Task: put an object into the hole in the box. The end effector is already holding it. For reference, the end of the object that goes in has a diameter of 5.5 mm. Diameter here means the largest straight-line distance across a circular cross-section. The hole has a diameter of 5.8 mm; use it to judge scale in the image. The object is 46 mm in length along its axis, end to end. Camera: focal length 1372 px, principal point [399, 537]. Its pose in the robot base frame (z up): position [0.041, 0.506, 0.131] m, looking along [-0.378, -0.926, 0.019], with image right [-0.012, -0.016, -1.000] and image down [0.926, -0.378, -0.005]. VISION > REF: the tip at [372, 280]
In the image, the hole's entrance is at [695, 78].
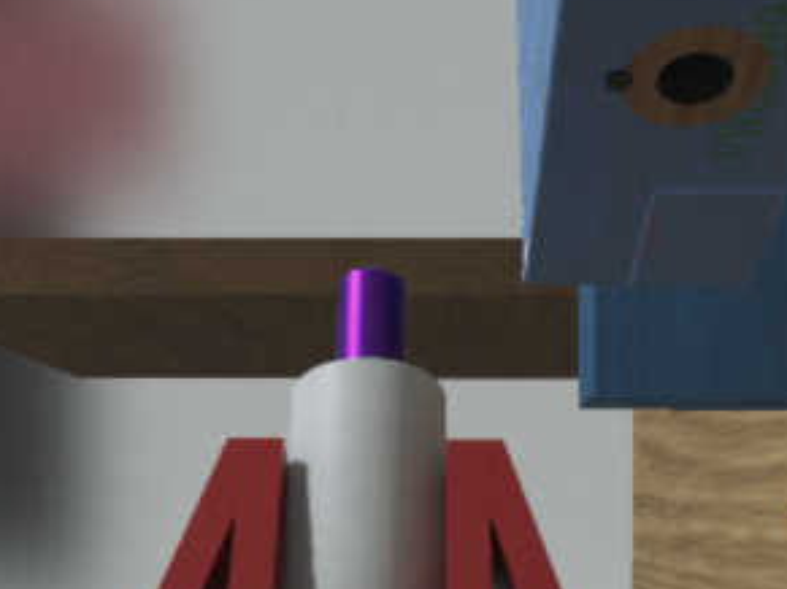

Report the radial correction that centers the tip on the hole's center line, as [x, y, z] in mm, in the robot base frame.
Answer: [0.0, 13.5, -24.3]
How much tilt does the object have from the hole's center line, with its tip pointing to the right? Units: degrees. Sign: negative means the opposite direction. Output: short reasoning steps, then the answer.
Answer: Tip at [372, 280]
20 mm back along its center line: [366, 501]
If it were straight, that would be at [367, 505]
The difference has a component of 0.7 px to the right
At about 13.12 px/mm, that's 0.7 / 13.12 = 0.1 mm
Its rear end leans asin(0.1 / 20) = 0° that way
So: 0
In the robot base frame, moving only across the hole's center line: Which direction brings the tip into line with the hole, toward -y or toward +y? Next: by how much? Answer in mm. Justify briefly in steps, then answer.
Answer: Move to the right ≈ 25.4 mm, along [0.00, 0.09, -1.00]
Move away from the viewer ≈ -11.4 mm, along [0.00, -1.00, -0.09]
y: 25.4 × 0.09 + -11.4 × -1.0 = 13.7 mm
So: +y, 13.7 mm
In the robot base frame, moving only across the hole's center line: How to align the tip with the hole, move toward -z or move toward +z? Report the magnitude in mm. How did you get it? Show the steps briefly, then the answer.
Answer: Move to the right ≈ 25.4 mm, along [0.00, 0.09, -1.00]
Move away from the viewer ≈ -11.4 mm, along [0.00, -1.00, -0.09]
z: 25.4 × -1.0 + -11.4 × -0.09 = -24.4 mm
So: -z, 24.4 mm
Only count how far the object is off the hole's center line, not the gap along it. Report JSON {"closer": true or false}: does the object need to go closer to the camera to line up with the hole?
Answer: {"closer": true}
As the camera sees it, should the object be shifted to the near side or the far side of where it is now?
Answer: the near side
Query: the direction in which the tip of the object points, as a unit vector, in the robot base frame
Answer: [-1.00, -0.03, 0.00]
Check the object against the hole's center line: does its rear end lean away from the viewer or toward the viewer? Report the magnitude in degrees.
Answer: Toward, 2 degrees
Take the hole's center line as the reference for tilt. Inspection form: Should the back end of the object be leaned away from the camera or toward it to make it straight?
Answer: The back end should be leaned 2° away from the camera.
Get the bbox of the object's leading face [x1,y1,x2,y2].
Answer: [348, 266, 395, 293]
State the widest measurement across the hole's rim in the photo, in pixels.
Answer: 80 px
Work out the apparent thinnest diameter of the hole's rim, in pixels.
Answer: 51 px
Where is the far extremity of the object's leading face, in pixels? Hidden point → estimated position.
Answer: [375, 293]
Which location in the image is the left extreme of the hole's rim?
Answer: [656, 81]
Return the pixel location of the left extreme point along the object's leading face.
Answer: [349, 281]
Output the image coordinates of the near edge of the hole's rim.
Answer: [698, 51]
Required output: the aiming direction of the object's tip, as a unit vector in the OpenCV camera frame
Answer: [0.01, -0.91, 0.41]
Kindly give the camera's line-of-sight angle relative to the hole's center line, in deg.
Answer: 50 degrees
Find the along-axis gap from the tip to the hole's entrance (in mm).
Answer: 8.8 mm
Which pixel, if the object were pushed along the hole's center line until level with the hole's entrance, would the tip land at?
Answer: [374, 190]
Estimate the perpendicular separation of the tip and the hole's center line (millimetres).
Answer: 27.8 mm
